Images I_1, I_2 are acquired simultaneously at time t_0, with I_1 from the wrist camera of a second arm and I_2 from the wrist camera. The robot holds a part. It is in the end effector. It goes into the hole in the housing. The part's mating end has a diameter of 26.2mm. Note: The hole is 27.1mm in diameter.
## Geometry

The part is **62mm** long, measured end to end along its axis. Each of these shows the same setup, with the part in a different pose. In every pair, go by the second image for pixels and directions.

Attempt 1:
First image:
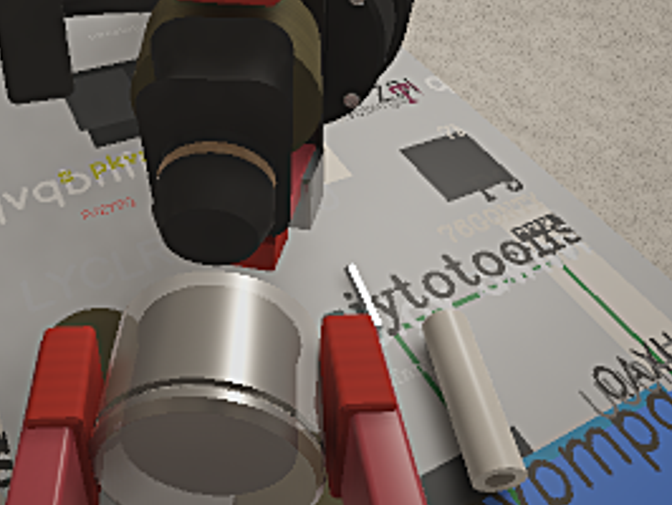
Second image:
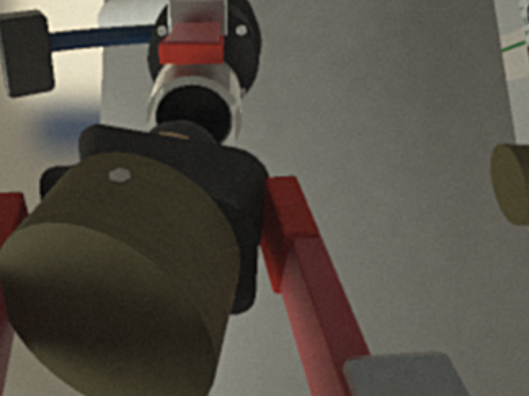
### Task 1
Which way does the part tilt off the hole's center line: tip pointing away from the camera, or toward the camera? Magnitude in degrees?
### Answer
2° toward
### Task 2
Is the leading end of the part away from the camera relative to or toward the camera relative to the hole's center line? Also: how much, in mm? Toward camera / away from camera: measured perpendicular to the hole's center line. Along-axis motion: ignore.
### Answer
3.9 mm toward

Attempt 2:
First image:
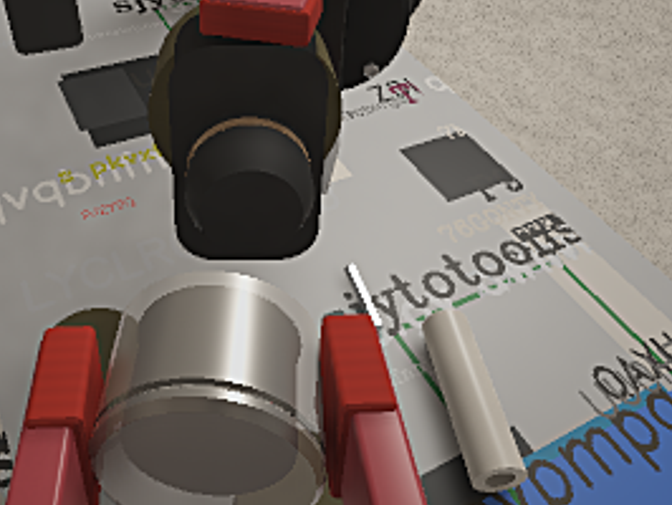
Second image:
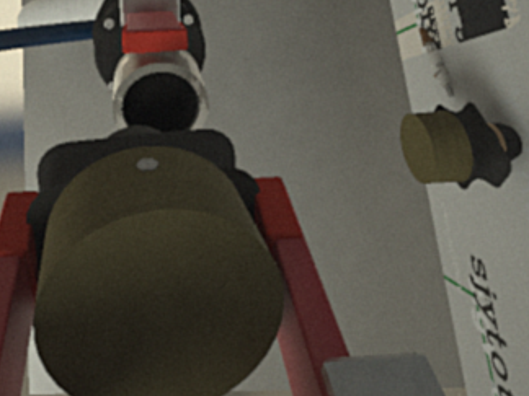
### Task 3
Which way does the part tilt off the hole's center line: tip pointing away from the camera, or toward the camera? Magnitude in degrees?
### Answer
5° away
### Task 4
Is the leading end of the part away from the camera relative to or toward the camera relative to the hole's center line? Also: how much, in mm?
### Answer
4.2 mm away

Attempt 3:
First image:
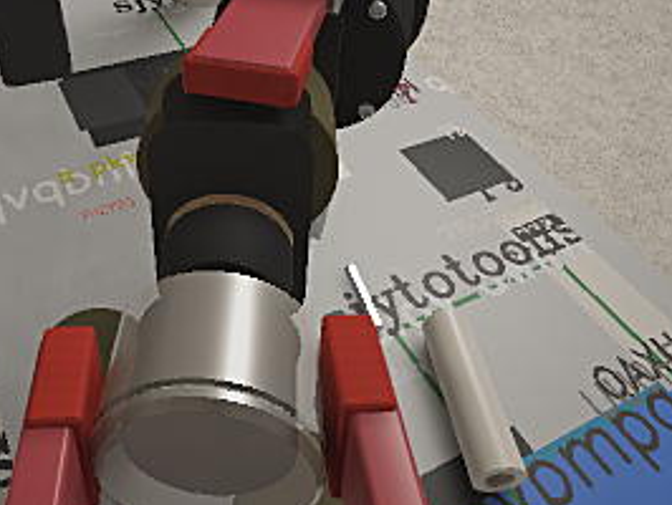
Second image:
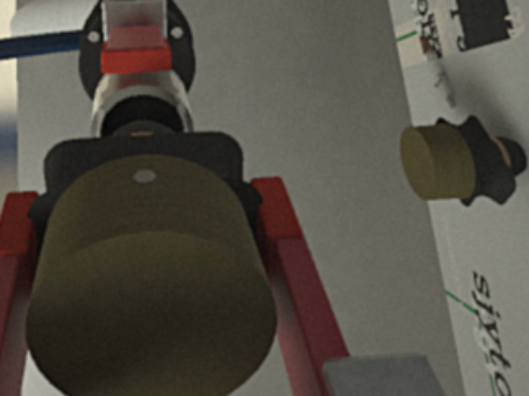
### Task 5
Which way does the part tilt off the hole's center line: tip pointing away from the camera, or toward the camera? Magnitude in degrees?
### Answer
0°
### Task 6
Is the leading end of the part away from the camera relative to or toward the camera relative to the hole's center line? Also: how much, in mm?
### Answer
0.0 mm

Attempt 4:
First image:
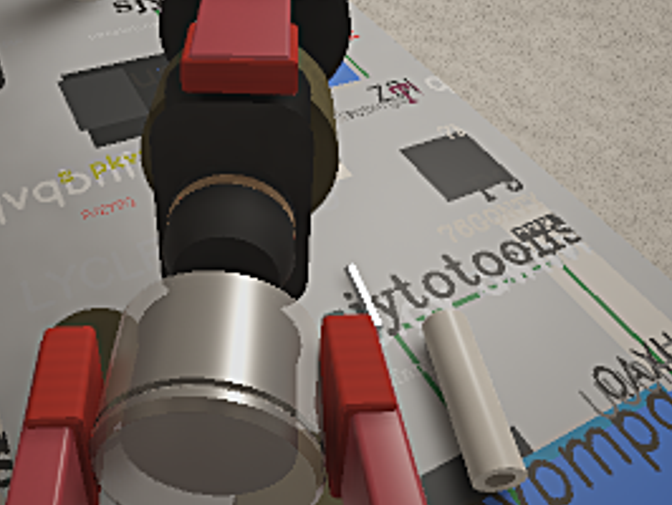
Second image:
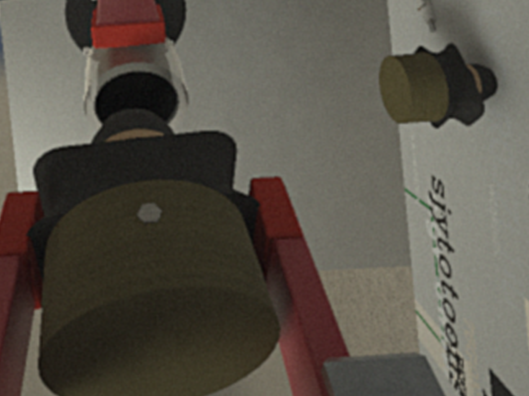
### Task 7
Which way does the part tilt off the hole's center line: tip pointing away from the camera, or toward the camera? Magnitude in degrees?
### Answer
0°
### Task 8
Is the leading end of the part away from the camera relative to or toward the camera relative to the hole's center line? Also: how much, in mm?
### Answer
0.2 mm away

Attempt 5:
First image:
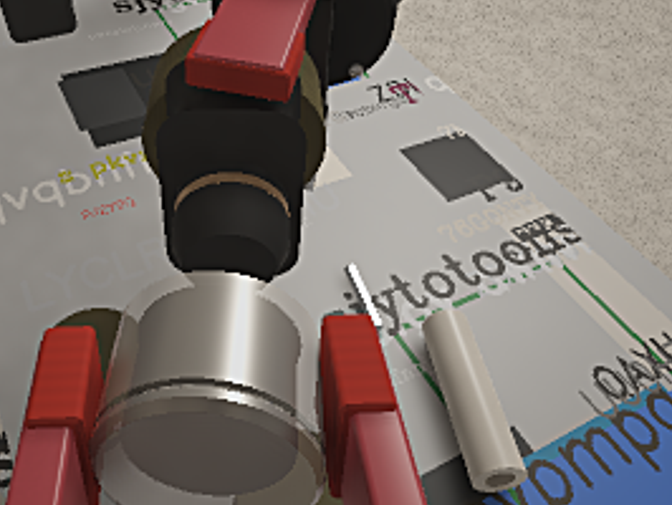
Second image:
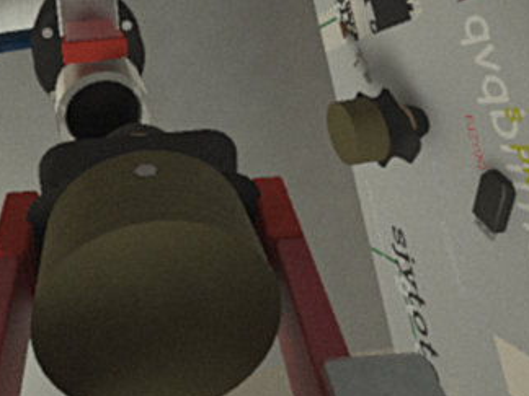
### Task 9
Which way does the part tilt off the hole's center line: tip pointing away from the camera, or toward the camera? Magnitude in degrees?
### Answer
3° away

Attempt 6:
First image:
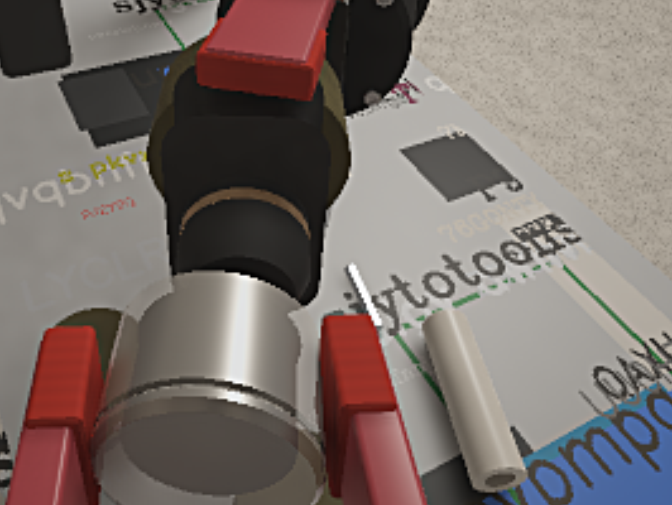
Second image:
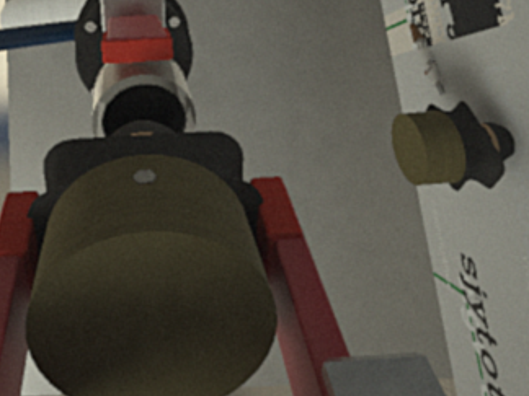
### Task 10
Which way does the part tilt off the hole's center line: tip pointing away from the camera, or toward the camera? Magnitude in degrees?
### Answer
1° away
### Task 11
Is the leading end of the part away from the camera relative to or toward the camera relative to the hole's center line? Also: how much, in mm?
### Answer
3.4 mm away
